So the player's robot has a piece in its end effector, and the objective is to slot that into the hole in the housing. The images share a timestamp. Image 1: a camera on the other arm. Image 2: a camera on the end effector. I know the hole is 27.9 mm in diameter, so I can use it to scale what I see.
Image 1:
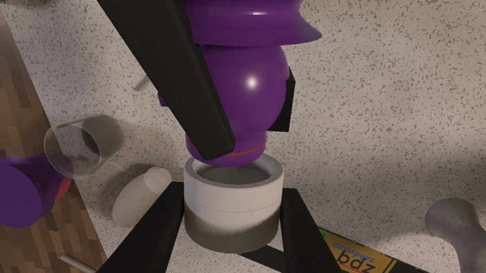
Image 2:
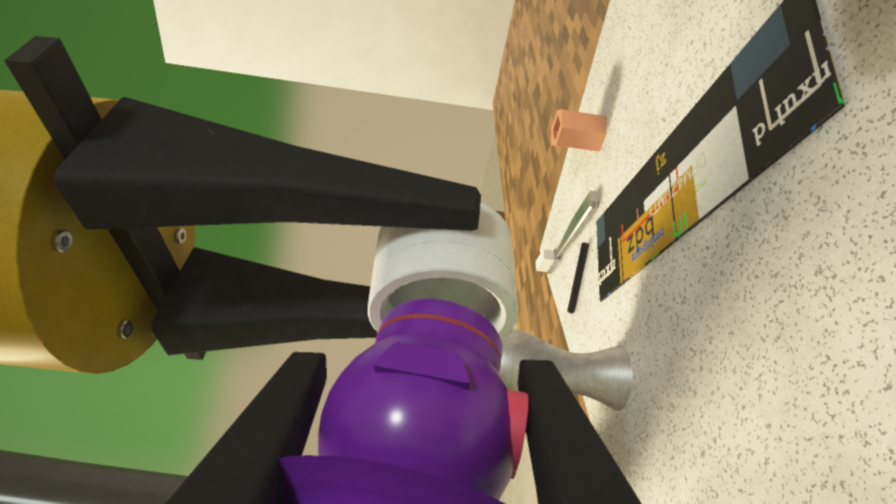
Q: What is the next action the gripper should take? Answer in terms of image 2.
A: Swing the piece's back end 10° right, pivoting on its leading end. Move the piece 3 mm farther from the camera. Then guide it straight in.
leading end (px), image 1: (226, 146)
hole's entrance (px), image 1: (234, 165)
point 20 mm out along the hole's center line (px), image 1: (236, 110)
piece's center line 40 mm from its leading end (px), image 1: (229, 25)
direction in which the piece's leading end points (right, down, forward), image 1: [-0.05, 0.88, 0.47]
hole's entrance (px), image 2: (442, 317)
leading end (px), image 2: (442, 335)
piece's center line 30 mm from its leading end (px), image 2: (410, 467)
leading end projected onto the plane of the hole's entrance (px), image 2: (442, 309)
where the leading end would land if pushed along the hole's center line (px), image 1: (225, 164)
